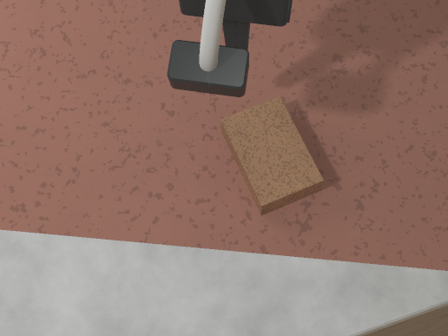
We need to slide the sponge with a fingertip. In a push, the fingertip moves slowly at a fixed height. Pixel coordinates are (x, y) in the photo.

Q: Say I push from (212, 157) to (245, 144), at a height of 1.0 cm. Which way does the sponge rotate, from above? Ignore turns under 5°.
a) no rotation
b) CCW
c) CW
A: c
